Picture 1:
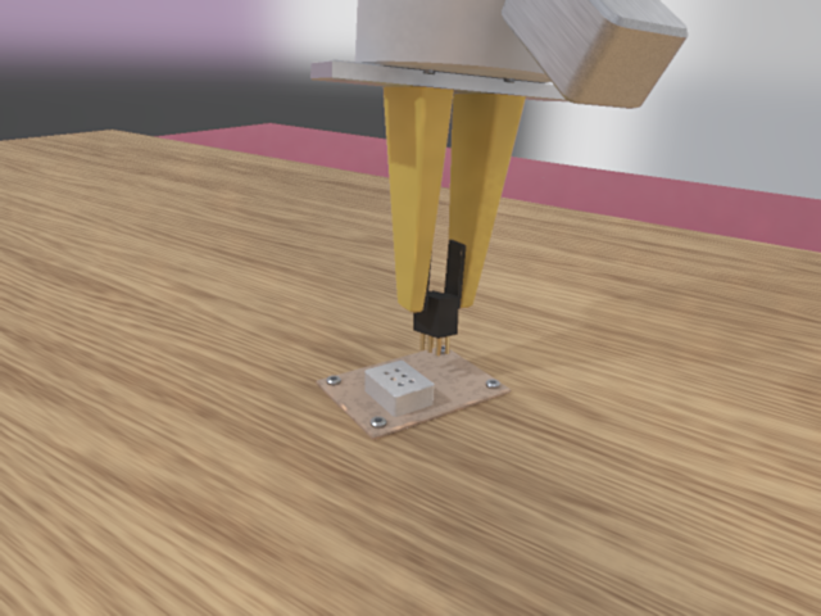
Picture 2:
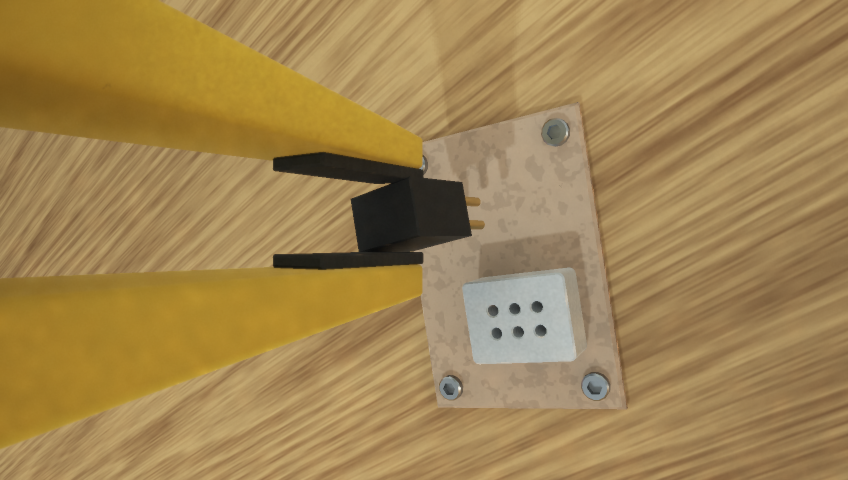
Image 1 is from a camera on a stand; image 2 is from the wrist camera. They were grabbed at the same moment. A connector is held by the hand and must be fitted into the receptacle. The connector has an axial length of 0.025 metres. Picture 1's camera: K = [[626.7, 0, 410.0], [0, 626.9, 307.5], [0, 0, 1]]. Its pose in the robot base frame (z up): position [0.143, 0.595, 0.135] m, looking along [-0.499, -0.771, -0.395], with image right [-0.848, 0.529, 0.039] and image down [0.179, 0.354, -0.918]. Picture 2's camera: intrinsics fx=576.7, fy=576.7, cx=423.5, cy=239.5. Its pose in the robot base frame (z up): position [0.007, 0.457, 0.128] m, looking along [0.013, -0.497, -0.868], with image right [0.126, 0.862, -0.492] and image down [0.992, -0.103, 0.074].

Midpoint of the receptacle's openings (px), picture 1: x=399, y=377
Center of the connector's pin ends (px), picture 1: x=434, y=351
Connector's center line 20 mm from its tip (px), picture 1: x=435, y=305
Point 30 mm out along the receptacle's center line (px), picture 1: x=401, y=307
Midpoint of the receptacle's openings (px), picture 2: x=516, y=320
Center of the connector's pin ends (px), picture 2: x=460, y=218
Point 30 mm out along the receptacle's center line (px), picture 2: x=453, y=354
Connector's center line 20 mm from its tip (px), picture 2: x=399, y=217
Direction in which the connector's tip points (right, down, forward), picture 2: [0.64, -0.01, 0.77]
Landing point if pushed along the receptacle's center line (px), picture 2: x=462, y=218
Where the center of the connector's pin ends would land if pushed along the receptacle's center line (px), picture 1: x=434, y=354

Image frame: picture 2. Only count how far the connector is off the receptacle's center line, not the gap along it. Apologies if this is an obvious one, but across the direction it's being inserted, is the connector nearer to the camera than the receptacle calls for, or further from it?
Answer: further

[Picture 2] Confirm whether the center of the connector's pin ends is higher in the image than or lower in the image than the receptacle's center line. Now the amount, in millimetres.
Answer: Higher, 24.7 mm

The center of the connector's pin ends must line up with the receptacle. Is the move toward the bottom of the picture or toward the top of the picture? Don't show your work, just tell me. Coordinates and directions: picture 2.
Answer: Down

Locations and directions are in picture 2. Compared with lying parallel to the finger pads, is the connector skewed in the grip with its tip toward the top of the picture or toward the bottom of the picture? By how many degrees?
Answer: Up, 1°

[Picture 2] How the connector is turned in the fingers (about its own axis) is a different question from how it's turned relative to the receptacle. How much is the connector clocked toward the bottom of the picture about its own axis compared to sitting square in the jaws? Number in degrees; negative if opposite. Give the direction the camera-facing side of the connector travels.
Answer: -12

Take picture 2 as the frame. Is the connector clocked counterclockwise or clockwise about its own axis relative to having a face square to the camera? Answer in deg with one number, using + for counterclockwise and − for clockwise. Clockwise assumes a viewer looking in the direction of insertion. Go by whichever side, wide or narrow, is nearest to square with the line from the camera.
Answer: +15

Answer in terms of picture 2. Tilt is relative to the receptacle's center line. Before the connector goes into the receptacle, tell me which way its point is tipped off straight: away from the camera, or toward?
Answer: Toward

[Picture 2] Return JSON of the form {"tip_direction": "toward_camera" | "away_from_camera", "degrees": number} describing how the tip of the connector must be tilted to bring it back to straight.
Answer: {"tip_direction": "away_from_camera", "degrees": 9}

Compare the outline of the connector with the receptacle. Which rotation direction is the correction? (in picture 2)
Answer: Clockwise
